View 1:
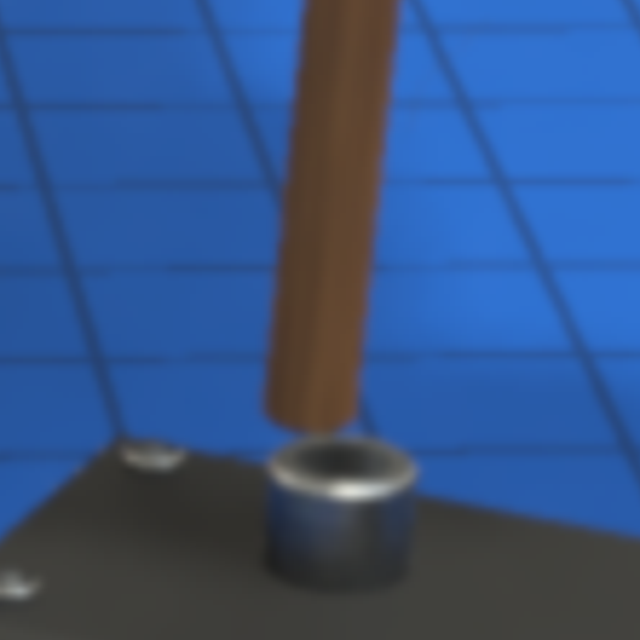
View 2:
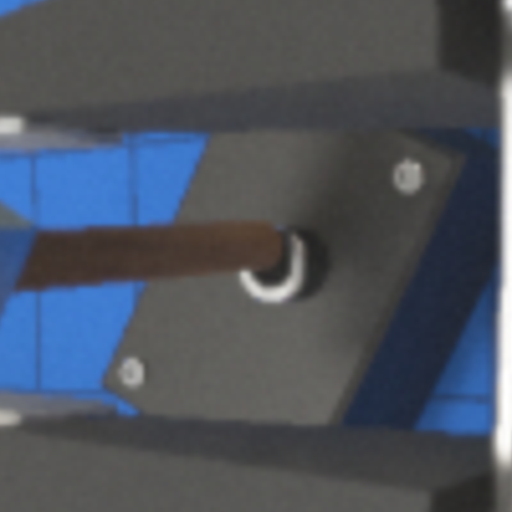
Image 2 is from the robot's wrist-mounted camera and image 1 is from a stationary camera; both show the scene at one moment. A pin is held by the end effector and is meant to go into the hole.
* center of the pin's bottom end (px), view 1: (308, 420)
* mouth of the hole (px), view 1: (343, 460)
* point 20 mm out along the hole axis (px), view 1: (360, 180)
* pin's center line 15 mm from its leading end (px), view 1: (329, 211)
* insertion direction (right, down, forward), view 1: [-0.02, 0.87, 0.49]
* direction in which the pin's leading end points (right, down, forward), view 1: [-0.06, 0.86, 0.50]
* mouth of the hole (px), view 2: (270, 264)
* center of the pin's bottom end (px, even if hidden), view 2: (262, 244)
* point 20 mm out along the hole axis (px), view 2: (193, 264)
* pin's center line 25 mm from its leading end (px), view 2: (159, 251)
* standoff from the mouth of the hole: 2.8 mm
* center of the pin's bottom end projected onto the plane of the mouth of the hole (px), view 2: (272, 244)
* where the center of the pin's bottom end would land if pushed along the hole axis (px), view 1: (305, 459)
